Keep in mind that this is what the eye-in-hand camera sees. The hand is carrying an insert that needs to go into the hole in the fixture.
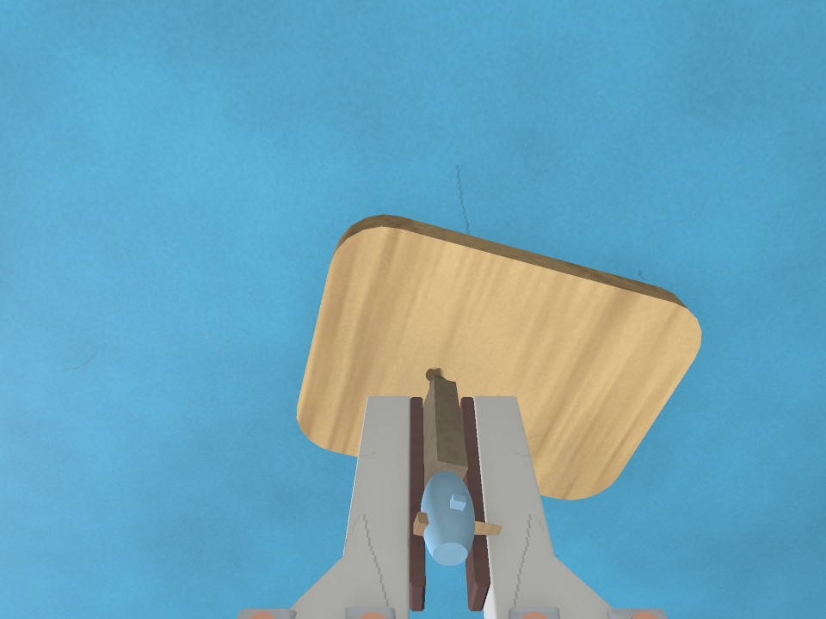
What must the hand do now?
Move the insert 0.6 mm left and 1.0 mm away from the camera. Then guide it straight in.

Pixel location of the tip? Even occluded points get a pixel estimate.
(438, 378)

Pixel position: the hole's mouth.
(435, 374)

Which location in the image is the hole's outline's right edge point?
(444, 374)

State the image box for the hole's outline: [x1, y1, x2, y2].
[425, 367, 444, 382]

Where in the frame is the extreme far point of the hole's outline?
(435, 382)

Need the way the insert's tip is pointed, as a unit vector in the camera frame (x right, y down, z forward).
[0.00, -0.49, 0.87]

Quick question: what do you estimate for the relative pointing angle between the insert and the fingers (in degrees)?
17

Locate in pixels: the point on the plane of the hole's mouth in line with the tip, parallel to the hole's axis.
(437, 371)
